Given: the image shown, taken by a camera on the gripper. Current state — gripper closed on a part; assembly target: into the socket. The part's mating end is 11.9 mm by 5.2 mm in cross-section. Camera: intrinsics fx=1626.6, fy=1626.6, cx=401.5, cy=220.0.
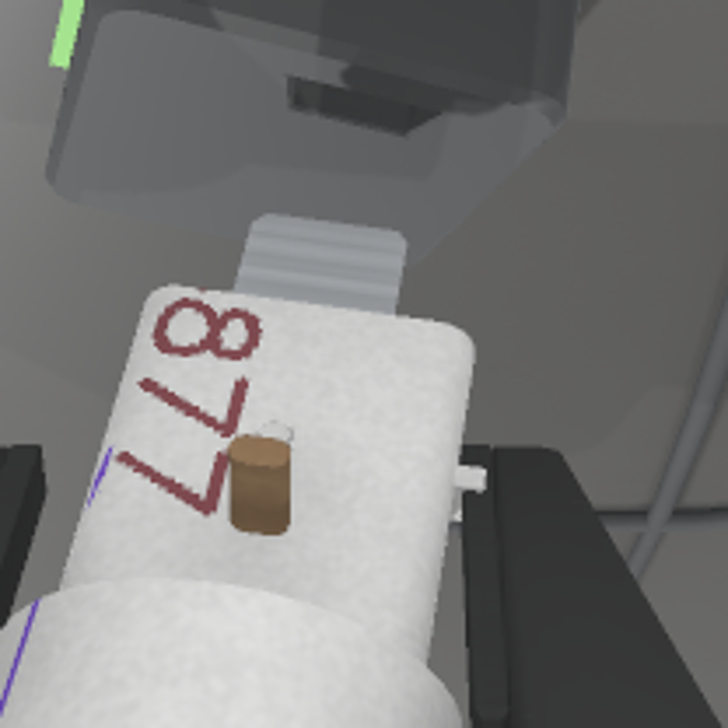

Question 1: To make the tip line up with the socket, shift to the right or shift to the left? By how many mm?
0.5 mm right
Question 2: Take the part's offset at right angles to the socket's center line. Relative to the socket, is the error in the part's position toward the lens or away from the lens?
Away from the lens
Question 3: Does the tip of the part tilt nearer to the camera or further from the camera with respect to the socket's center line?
further
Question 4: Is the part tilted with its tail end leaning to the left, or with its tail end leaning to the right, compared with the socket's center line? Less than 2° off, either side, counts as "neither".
left
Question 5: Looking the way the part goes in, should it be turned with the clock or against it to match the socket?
With it
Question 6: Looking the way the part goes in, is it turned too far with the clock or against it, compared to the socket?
Against it
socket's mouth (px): (358, 109)
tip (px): (331, 242)
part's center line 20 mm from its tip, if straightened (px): (292, 496)
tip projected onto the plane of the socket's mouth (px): (349, 127)
